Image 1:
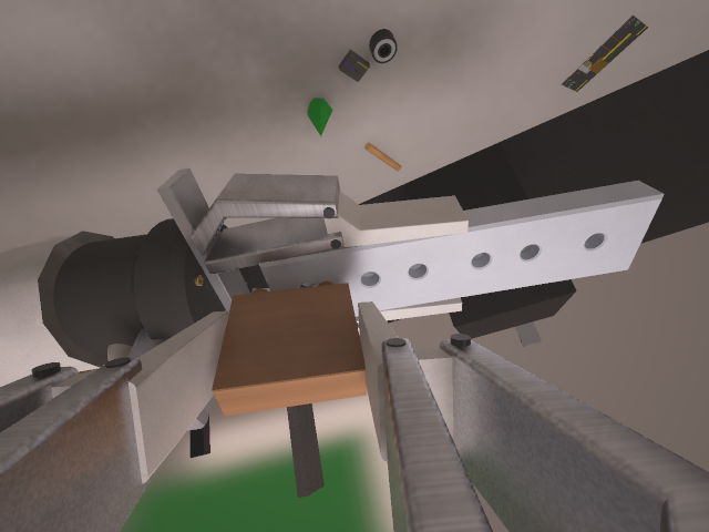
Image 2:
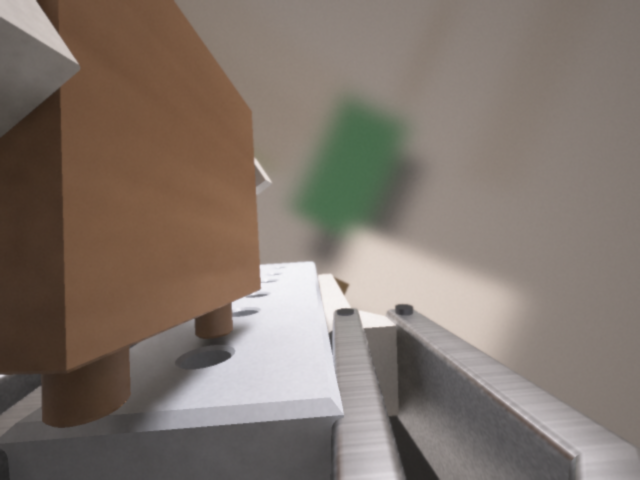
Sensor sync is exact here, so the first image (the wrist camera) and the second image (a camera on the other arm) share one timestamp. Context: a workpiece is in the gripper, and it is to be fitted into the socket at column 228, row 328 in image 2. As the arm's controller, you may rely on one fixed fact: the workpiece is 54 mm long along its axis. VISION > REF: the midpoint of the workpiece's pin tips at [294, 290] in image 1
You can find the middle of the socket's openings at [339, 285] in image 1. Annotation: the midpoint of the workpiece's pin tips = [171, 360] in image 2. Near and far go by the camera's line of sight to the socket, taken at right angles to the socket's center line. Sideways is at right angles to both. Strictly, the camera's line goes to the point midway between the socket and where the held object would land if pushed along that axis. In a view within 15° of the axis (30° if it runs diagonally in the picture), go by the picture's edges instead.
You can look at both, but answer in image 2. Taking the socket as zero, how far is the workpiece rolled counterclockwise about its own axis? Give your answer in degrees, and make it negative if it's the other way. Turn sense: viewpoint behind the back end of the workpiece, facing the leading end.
-8
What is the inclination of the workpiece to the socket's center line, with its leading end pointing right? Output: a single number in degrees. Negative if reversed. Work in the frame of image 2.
-1
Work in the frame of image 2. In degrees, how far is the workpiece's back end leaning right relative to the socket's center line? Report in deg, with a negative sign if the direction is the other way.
+1
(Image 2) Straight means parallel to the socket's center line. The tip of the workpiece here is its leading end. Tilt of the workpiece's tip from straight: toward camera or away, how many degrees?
Toward, 4°
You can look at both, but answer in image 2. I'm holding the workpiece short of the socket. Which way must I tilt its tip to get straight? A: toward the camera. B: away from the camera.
B
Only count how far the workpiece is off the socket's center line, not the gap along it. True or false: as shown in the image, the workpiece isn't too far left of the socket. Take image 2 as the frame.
False
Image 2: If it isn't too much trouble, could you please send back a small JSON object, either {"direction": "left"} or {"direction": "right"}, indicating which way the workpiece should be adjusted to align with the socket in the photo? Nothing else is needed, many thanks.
{"direction": "right"}
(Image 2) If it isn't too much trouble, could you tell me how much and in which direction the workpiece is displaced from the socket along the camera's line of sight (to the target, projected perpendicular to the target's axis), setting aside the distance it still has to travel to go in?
19 mm toward the camera
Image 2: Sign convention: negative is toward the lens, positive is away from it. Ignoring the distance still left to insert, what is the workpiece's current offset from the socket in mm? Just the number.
-19
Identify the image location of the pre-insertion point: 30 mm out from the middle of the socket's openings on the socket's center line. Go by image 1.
[341, 333]
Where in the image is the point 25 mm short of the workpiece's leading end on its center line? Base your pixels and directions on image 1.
[294, 329]
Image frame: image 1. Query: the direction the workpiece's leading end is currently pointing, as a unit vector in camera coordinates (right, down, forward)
[-0.15, -0.59, 0.79]
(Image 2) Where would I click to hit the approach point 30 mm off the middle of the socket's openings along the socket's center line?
[219, 202]
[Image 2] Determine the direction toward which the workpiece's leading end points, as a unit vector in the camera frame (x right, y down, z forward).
[0.06, 1.00, -0.05]
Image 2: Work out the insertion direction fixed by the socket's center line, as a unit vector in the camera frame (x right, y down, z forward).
[0.06, 1.00, 0.03]
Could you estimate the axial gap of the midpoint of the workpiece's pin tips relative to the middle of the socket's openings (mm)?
2
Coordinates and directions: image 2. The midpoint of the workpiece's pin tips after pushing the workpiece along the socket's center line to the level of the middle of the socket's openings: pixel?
[172, 372]
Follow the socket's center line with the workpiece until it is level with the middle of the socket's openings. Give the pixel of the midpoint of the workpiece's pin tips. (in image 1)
[294, 287]
